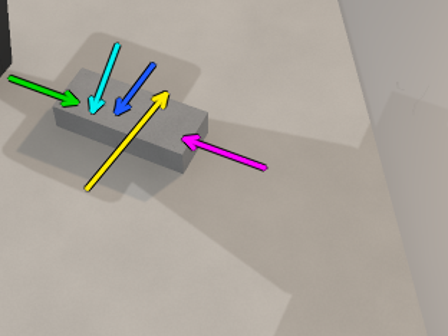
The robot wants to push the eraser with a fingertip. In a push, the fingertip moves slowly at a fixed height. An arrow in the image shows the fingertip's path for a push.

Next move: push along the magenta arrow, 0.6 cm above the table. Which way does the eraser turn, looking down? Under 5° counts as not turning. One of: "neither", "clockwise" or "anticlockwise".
neither
